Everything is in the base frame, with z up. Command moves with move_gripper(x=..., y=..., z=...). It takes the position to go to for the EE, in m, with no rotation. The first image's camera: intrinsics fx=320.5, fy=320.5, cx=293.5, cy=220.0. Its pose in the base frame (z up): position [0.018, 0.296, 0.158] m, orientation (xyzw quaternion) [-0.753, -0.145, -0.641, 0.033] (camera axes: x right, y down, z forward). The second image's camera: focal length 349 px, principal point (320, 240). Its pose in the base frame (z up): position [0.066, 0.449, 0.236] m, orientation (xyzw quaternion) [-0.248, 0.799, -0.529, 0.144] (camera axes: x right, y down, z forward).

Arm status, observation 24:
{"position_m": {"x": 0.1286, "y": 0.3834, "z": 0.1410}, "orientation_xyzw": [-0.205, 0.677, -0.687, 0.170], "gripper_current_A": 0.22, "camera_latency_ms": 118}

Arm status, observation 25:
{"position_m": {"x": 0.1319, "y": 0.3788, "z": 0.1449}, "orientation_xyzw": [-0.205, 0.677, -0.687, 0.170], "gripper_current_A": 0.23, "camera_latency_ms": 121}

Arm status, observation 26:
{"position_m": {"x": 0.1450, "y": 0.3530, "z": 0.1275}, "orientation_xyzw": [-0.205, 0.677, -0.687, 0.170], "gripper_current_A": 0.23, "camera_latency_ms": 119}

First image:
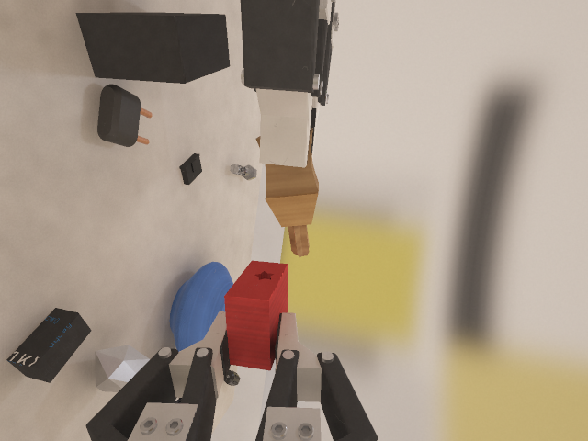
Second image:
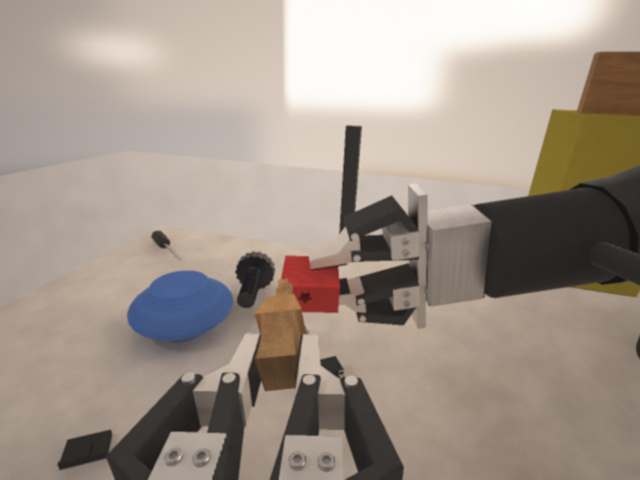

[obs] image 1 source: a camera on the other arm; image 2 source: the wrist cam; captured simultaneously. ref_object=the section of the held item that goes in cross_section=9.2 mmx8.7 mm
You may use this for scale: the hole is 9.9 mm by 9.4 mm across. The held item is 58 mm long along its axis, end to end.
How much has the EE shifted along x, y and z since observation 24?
{"x": 0.0164, "y": -0.0304, "z": -0.0135}
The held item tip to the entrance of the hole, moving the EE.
move_gripper(x=0.1399, y=0.3396, z=0.1124)
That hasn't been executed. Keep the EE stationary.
move_gripper(x=0.1450, y=0.3530, z=0.1275)
